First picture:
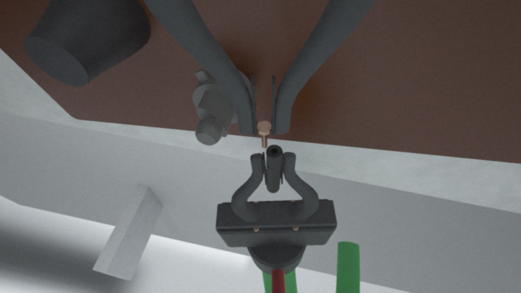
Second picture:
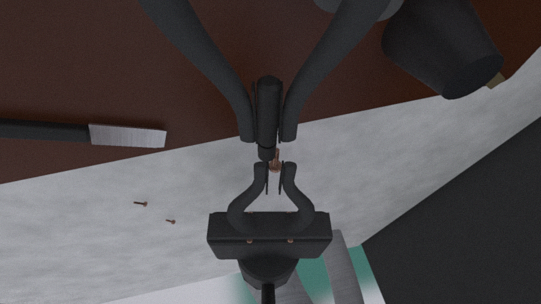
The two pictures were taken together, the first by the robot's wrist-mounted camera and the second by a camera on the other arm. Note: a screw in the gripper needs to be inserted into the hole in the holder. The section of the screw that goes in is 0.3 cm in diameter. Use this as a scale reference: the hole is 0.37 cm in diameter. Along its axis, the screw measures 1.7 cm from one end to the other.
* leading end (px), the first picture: [264, 146]
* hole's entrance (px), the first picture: [274, 151]
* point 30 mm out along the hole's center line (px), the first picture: [275, 112]
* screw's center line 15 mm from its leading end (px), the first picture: [264, 128]
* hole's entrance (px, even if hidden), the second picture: [266, 154]
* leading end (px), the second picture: [276, 149]
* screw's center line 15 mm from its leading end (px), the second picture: [275, 165]
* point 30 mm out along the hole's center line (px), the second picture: [265, 183]
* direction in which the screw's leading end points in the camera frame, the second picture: [0.03, -0.57, -0.82]
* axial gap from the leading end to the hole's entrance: 0.2 mm
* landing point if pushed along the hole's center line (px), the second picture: [276, 149]
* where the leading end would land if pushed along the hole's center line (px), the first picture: [264, 146]
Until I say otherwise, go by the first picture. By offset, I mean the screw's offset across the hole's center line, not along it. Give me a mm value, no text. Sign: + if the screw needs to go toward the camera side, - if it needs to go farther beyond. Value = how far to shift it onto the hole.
2.9
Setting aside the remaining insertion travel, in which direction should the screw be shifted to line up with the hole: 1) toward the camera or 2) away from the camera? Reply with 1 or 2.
1
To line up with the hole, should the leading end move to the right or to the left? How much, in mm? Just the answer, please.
right, 5.1 mm
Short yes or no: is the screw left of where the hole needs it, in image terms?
Yes
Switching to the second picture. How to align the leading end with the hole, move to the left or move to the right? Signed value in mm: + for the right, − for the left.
-4.8
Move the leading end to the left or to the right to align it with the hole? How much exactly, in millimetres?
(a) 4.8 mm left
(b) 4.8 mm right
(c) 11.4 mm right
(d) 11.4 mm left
a
